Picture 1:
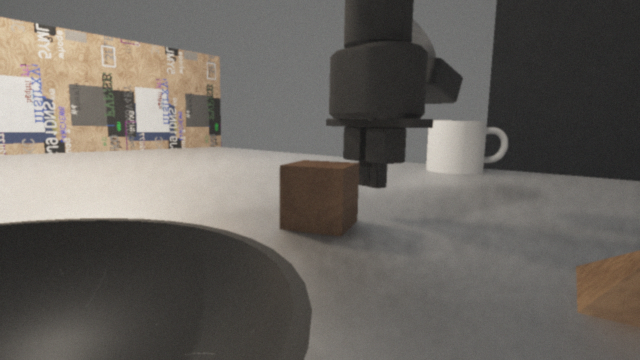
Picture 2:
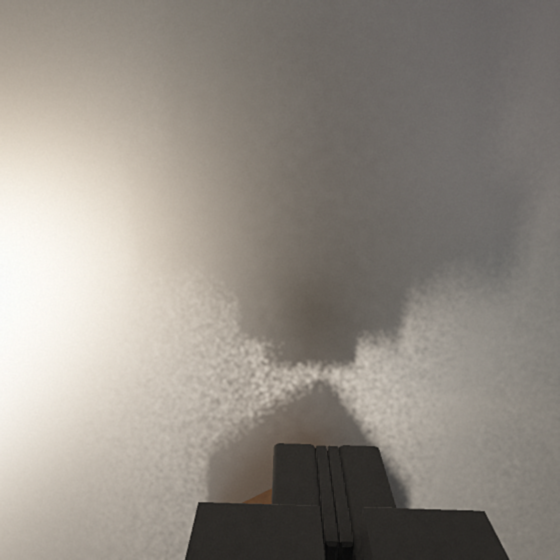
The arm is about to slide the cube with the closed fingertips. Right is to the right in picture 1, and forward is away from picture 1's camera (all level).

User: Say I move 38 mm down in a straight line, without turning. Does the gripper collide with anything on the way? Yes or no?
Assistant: Yes
